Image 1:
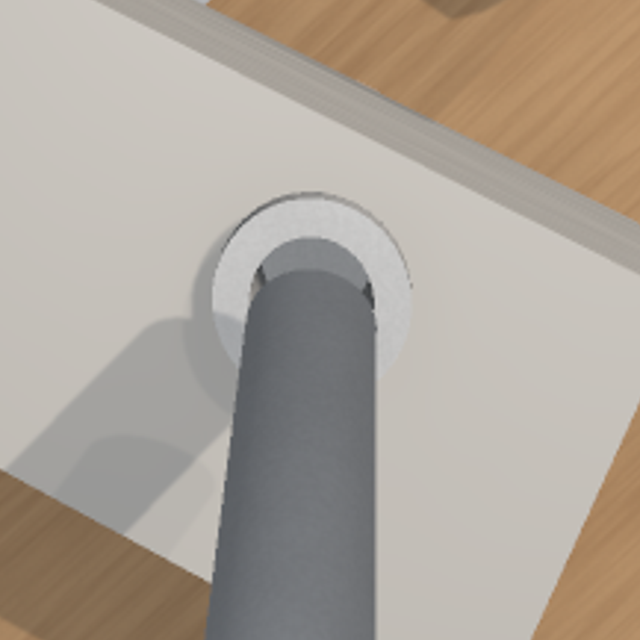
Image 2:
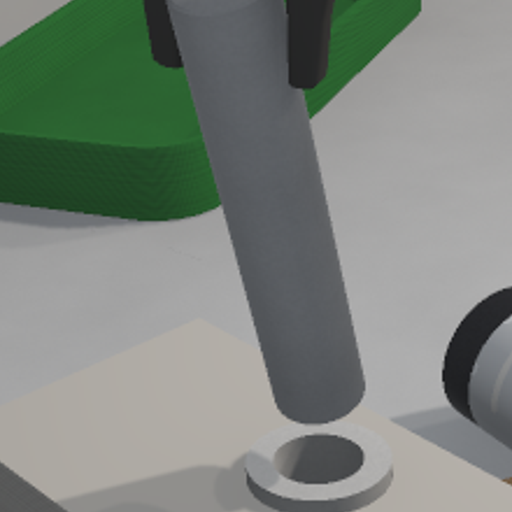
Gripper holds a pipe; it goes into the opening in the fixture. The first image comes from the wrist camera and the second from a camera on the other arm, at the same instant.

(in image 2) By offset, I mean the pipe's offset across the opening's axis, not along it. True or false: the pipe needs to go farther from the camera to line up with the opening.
False
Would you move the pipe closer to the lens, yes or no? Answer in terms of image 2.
Yes
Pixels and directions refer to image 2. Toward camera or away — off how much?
0.8 mm away from the camera.
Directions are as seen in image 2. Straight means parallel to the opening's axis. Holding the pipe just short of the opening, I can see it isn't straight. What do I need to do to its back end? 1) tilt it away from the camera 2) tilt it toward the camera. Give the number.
1
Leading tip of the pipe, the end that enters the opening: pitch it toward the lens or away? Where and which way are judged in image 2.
Toward the lens
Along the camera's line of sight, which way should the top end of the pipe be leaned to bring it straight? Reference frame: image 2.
Away from the camera
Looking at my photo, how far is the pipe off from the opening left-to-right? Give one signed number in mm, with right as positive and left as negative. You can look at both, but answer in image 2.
+0.9 mm
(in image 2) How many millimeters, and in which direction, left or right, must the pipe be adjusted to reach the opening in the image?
0.9 mm, left
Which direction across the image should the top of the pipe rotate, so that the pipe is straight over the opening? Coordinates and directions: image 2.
Right
